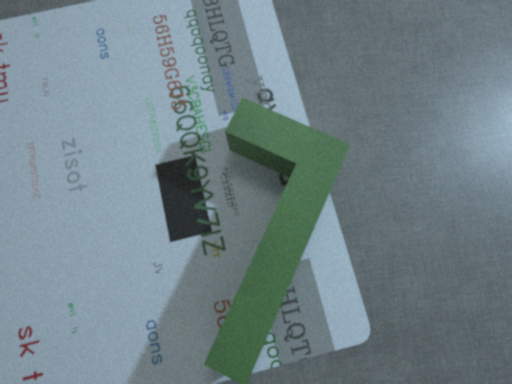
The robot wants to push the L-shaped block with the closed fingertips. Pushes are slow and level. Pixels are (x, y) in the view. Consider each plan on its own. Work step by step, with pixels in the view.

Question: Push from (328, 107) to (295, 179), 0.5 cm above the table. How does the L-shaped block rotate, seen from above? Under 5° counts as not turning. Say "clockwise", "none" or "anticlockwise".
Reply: Center of mass: (276, 219)
The line of the push goes through the center of mass.
That leaves almost no lever to turn it.
Answer: none

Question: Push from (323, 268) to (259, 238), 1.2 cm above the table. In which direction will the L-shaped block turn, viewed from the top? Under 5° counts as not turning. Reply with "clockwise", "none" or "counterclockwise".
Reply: Center of mass: (276, 219)
Looking along the push, its line passes 1.3 cm left of the center of mass.
Pushing on the left turns it clockwise.
Answer: clockwise

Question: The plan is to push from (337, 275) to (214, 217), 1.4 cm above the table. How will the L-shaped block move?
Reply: Center of mass: (276, 219)
Looking along the push, its line passes 1.3 cm left of the center of mass.
Pushing on the left turns it clockwise.
Answer: It slides, and turns clockwise by about 40° (seen from above).

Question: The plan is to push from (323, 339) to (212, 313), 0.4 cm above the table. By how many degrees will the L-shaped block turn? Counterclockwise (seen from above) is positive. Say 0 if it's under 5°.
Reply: Center of mass: (276, 219)
Looking along the push, its line passes 5.8 cm left of the center of mass.
Pushing on the left turns it clockwise.
Answer: -22

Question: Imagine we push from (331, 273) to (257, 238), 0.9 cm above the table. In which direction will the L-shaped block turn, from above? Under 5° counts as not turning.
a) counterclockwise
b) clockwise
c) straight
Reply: Center of mass: (276, 219)
Looking along the push, its line passes 1.3 cm left of the center of mass.
Pushing on the left turns it clockwise.
Answer: b
